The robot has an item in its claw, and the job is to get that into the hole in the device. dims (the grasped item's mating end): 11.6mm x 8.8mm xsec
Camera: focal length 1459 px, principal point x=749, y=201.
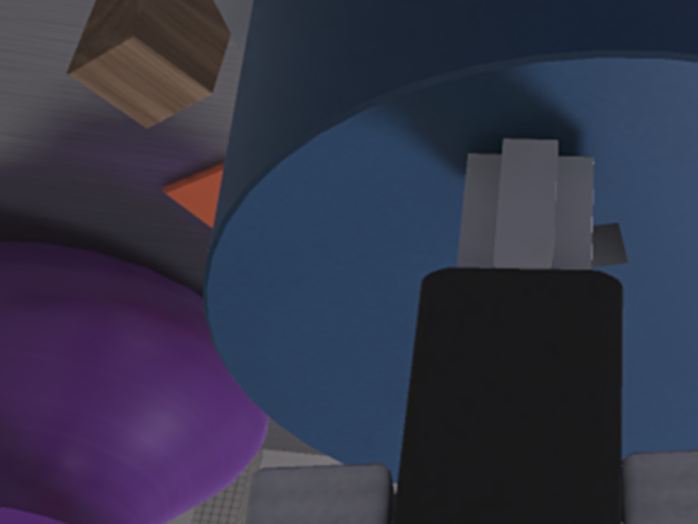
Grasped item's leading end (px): x=532, y=176
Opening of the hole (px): x=565, y=250
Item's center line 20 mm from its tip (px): x=521, y=352
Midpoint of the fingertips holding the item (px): x=508, y=478
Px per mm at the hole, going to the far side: 5.9
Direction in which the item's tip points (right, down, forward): [-0.05, -0.77, 0.64]
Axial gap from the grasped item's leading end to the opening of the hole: 1.6 mm
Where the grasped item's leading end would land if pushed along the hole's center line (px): x=532, y=164

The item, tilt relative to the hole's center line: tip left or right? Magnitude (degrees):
3° right

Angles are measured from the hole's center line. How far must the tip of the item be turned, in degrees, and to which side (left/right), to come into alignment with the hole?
3 degrees, left

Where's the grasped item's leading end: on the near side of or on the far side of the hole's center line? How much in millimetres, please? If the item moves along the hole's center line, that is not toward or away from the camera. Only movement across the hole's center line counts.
13.6 mm to the near side

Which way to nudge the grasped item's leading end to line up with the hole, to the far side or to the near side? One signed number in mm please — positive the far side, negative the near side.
13.6

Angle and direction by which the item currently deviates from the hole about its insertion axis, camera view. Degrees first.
10° clockwise
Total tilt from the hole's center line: 3°
